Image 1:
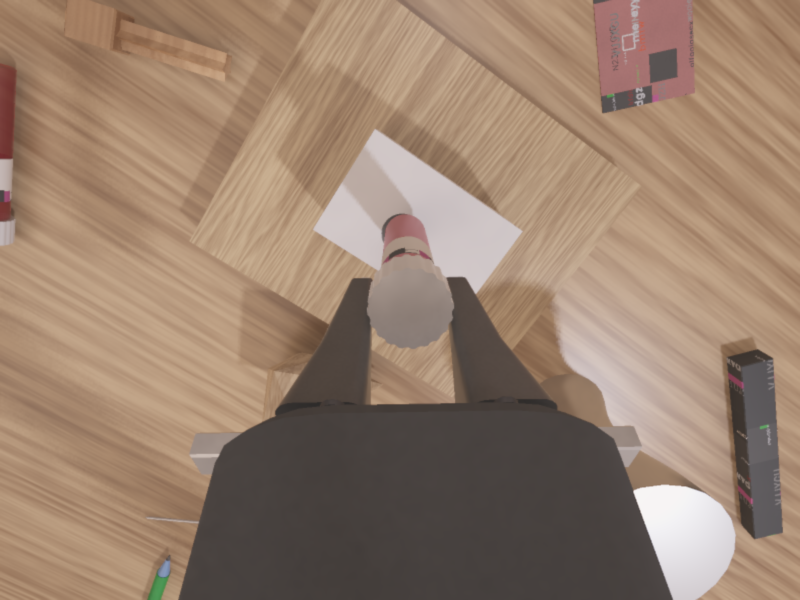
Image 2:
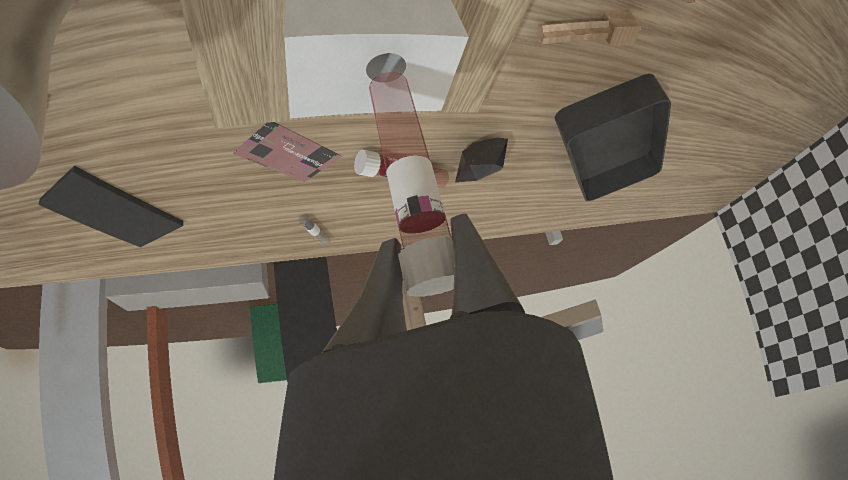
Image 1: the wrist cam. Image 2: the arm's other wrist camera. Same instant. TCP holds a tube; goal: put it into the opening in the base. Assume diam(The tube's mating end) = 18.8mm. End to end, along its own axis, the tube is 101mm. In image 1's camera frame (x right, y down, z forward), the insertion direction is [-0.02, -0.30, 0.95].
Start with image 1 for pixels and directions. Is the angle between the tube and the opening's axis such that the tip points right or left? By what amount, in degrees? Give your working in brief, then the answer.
Tip at (405, 234)
50 mm back along its center line: (407, 261)
If it were straight, that would be at (409, 260)
The difference has a component of 1.7 px left
At about 2.71 px/mm, that's 1.7 / 2.71 = 0.6 mm
Its tail end leans asin(0.6 / 50) = 1° that way, so its tip points right
Final answer: Right, 1°
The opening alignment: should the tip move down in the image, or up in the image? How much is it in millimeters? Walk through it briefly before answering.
Tip at (405, 234), opening at (401, 234)
Gap along the axis ≈ 9.4 mm
Pushed straight in, it lands at (404, 230)
Its miss has a component of 3.9 px up in the image
Scale that way ≈ 2.04 px/mm
Offset = 3.9 / 2.04 = 1.9 mm
Final answer: Down, 1.9 mm
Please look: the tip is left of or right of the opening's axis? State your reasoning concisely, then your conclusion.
Tip at (405, 234), opening at (401, 234)
Gap along the axis ≈ 9.4 mm
Pushed straight in, it lands at (404, 230)
Its miss has a component of 3.1 px right
Scale that way ≈ 2.06 px/mm
Offset = 3.1 / 2.06 = 1.5 mm
Final answer: Right
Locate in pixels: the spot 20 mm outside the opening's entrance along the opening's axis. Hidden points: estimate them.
(402, 242)
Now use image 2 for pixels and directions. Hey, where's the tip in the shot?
(388, 84)
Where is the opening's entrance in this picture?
(386, 68)
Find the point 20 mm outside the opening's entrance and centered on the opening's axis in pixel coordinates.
(393, 96)
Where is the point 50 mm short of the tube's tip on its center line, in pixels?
(409, 169)
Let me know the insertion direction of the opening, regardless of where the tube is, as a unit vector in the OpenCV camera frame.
[-0.20, -0.91, 0.37]
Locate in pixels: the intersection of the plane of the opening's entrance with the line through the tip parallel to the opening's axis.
(385, 71)
